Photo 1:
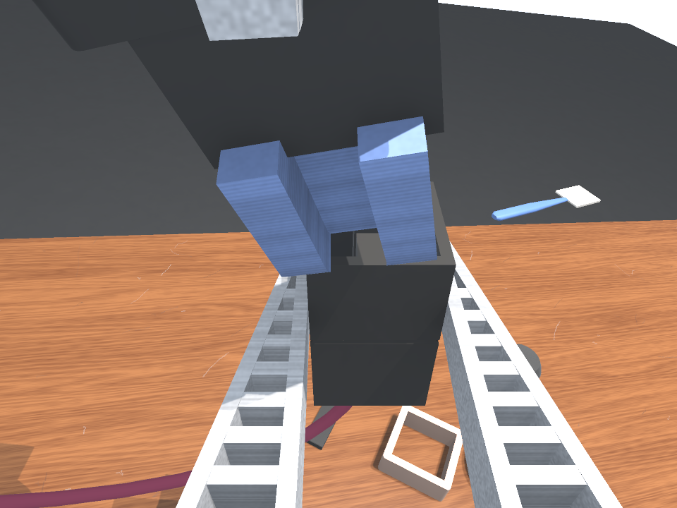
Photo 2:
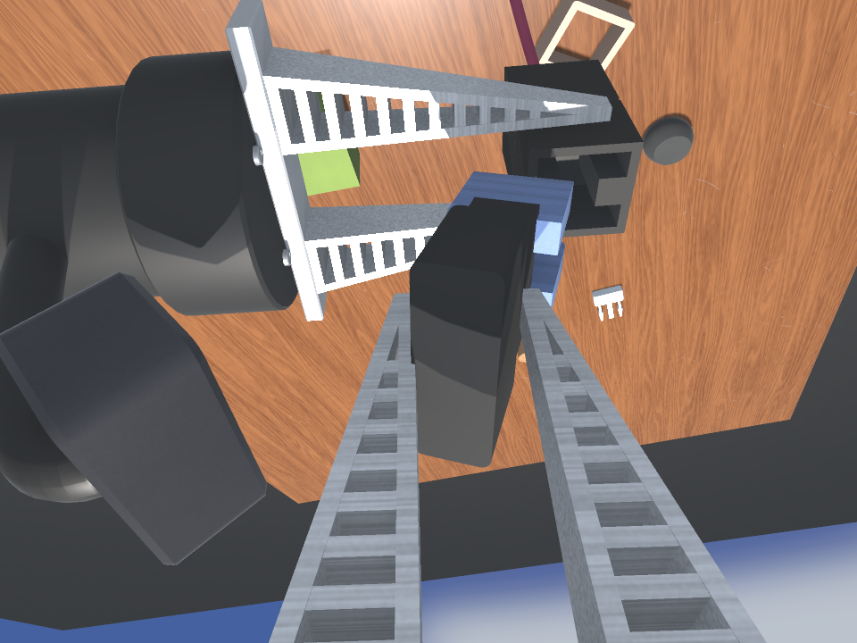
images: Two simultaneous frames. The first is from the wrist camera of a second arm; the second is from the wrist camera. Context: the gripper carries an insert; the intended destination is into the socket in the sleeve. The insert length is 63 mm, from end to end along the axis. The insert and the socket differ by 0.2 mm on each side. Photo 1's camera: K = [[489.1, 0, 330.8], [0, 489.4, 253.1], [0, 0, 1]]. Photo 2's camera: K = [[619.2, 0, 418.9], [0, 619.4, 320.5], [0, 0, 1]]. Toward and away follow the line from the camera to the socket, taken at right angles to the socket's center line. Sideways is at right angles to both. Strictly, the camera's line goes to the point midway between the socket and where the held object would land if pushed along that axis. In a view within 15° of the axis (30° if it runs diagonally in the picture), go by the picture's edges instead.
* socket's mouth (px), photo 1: (376, 219)
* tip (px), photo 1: (356, 208)
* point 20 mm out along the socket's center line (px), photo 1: (381, 133)
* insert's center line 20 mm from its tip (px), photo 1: (327, 120)
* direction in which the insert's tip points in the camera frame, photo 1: [0.23, 0.48, 0.85]
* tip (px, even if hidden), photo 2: (519, 220)
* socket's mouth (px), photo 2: (579, 194)
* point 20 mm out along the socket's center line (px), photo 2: (596, 240)
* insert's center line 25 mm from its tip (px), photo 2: (499, 267)
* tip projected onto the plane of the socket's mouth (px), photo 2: (510, 182)
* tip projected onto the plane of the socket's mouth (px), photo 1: (353, 281)
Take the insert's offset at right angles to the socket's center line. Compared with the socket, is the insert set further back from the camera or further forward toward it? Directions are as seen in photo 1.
Further forward
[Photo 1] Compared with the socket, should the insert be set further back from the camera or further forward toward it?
Further back
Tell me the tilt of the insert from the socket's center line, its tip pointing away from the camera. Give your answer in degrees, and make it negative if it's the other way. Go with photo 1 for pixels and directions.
20
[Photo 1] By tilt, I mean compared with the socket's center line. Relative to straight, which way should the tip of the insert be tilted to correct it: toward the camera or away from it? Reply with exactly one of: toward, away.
toward
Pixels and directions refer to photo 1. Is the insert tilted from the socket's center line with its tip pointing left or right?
right
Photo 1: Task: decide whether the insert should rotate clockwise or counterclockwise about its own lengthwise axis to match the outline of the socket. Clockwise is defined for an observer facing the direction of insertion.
counterclockwise
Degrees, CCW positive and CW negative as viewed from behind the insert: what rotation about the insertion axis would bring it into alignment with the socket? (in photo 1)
2°
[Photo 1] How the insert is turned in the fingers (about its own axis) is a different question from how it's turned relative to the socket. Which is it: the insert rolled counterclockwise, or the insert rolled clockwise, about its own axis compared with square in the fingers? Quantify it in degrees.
clockwise, 1°
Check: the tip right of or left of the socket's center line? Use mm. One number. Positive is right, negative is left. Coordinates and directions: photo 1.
-4
